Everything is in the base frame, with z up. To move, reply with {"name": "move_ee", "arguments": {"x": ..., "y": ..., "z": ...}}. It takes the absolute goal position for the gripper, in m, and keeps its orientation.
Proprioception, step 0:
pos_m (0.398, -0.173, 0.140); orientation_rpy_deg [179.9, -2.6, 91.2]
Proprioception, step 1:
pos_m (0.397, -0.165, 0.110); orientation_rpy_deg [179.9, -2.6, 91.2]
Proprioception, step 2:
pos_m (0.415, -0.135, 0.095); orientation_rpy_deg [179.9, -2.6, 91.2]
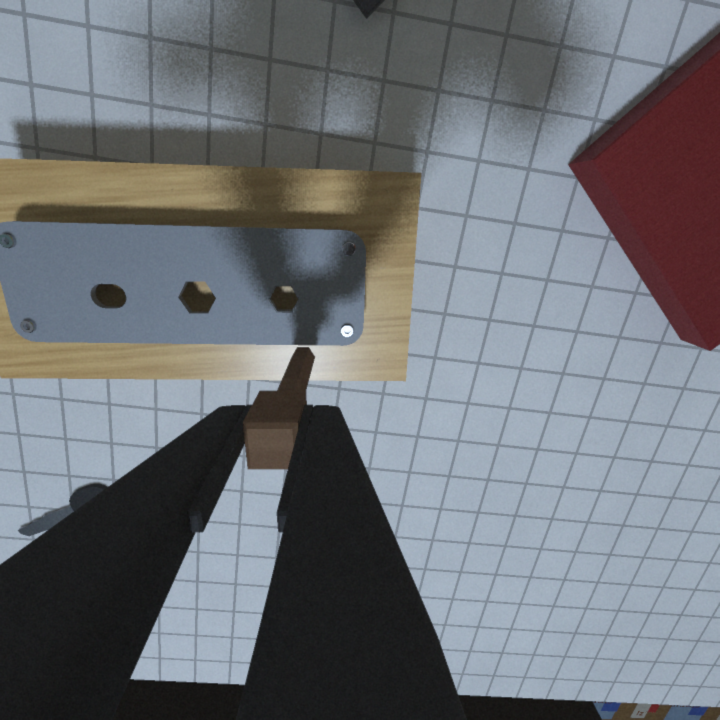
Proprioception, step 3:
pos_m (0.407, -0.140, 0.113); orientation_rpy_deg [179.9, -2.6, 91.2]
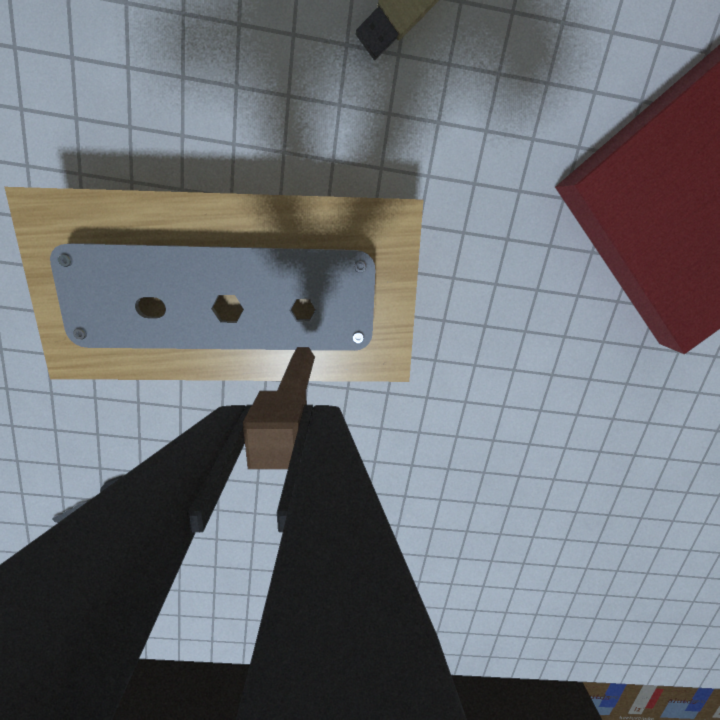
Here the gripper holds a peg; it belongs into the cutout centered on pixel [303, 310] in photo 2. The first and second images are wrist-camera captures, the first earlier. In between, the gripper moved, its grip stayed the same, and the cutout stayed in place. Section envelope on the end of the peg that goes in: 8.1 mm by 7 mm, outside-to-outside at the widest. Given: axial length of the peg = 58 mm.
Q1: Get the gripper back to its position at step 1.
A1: {"name": "move_ee", "arguments": {"x": 0.397, "y": -0.165, "z": 0.110}}
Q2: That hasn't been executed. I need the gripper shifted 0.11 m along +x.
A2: {"name": "move_ee", "arguments": {"x": 0.517, "y": -0.140, "z": 0.113}}
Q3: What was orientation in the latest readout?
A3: [179.9, -2.6, 91.2]
